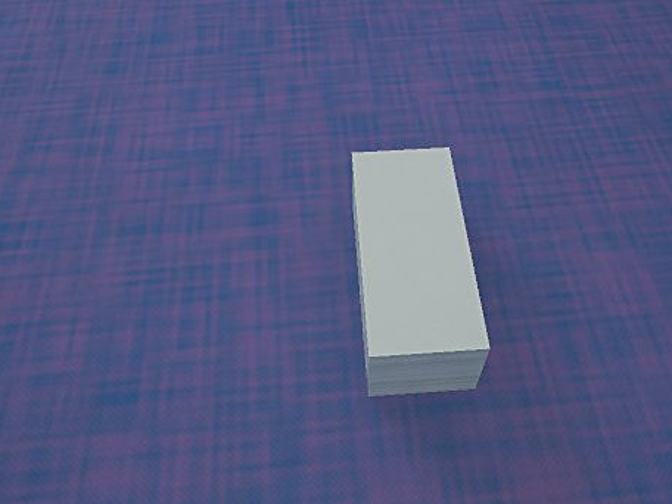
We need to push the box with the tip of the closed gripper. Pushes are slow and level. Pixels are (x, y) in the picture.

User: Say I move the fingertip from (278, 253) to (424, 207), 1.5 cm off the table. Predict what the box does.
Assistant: It slides, and turns clockwise by about 45° (seen from above).
